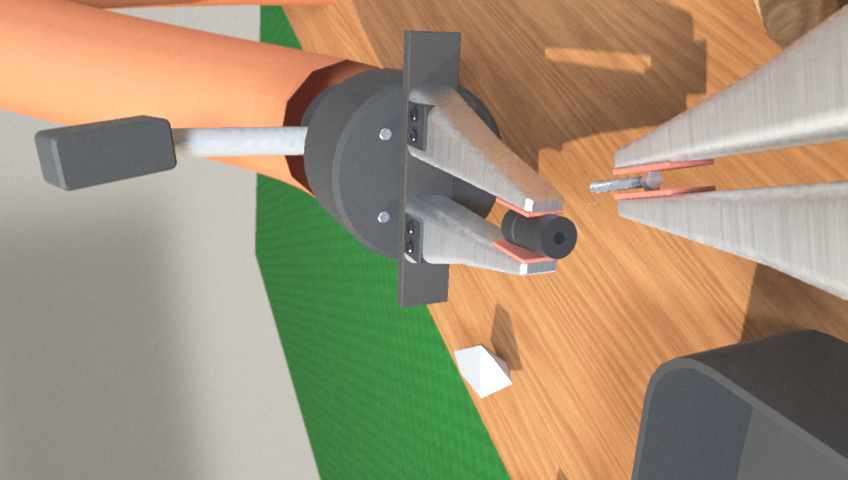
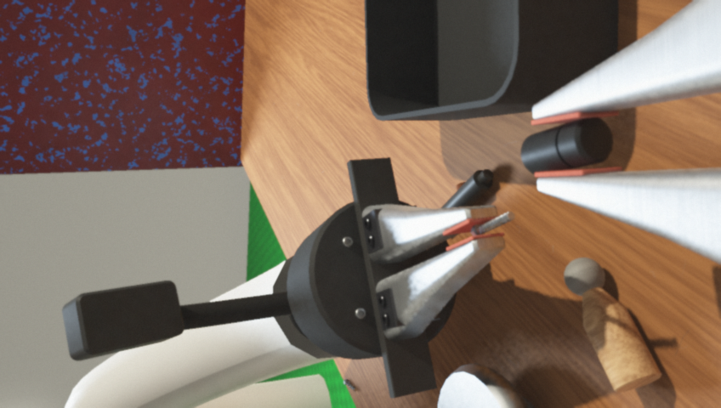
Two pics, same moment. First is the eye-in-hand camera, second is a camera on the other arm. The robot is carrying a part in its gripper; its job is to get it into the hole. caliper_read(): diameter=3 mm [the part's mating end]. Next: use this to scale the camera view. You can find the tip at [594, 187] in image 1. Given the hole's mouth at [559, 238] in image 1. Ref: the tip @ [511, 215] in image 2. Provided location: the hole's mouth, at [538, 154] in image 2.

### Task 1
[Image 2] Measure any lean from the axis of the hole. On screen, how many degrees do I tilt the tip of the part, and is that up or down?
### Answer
11°, down
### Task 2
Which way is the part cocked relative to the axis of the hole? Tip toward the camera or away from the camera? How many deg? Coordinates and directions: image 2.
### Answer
0 deg
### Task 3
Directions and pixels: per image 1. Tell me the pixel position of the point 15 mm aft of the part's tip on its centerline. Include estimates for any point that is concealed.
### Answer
[632, 183]
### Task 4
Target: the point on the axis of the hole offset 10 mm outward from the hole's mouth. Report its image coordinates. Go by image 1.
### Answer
[579, 244]
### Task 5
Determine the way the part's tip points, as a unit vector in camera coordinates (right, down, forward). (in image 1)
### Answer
[-0.41, 0.00, 0.91]
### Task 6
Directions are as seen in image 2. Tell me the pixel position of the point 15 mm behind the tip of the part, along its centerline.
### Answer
[487, 226]
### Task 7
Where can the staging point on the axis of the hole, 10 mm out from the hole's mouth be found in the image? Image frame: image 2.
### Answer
[518, 160]
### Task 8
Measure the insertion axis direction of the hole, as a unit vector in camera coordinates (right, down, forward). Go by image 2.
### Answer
[0.35, -0.09, -0.93]
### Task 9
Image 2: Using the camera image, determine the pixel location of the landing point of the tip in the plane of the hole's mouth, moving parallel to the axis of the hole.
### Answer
[544, 211]
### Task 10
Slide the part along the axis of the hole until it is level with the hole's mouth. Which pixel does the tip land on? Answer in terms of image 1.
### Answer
[558, 180]
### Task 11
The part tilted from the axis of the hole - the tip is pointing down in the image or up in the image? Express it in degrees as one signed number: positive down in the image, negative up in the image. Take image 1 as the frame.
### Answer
10
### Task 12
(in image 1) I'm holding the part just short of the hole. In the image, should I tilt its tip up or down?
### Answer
Up
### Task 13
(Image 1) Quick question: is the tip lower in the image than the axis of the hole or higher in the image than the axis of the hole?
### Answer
Higher
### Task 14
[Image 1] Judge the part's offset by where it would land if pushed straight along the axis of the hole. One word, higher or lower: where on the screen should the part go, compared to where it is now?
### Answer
lower
